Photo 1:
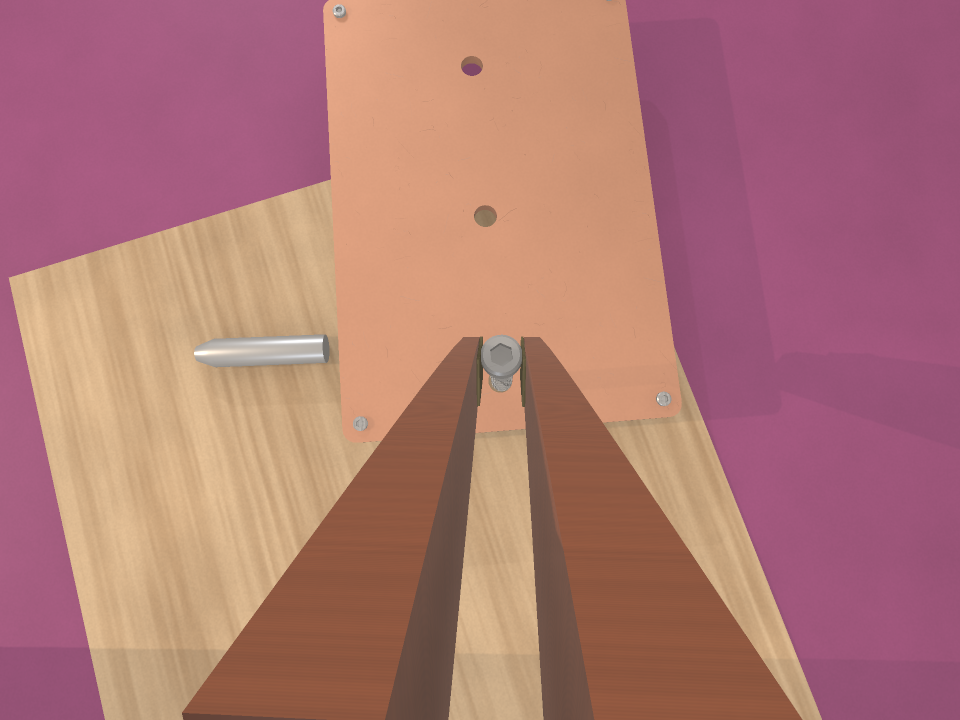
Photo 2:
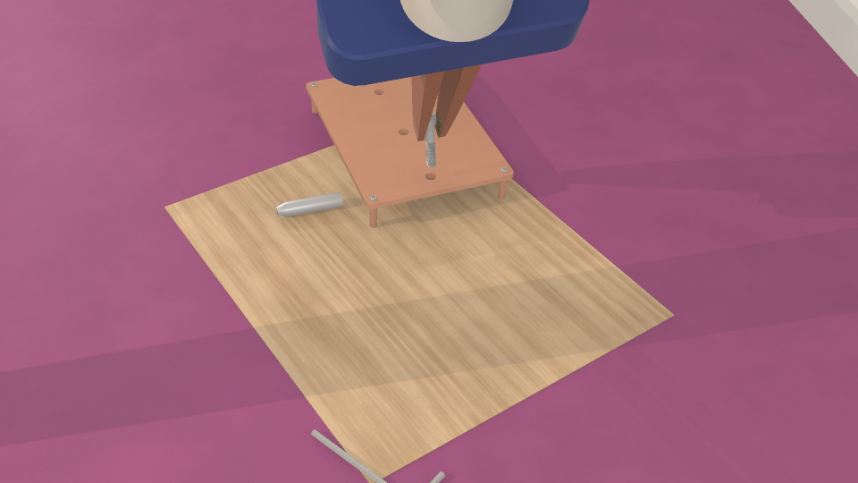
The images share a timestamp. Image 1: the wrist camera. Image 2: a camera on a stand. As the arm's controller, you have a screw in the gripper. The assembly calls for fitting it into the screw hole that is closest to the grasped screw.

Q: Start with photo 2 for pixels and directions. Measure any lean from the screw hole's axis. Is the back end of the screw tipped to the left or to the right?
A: left

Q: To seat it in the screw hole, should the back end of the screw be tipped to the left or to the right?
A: right

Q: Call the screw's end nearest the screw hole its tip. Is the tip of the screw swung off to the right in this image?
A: Yes.

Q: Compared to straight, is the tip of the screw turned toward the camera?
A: Yes

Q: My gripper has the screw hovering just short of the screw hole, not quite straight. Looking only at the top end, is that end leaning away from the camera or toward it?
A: Away from the camera.

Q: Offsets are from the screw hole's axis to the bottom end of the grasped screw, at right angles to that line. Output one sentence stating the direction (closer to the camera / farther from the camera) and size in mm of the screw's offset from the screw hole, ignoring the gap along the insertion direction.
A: The screw is 1.4 mm closer to the camera.

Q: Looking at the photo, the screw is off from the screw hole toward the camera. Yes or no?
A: Yes
